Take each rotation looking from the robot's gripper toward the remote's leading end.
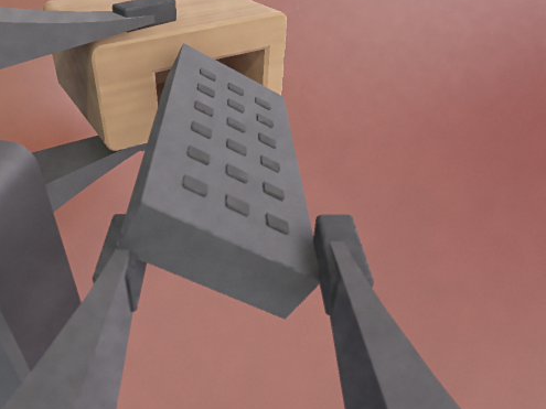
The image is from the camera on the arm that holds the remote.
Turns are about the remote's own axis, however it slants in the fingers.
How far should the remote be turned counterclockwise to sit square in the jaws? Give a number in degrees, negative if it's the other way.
29.1
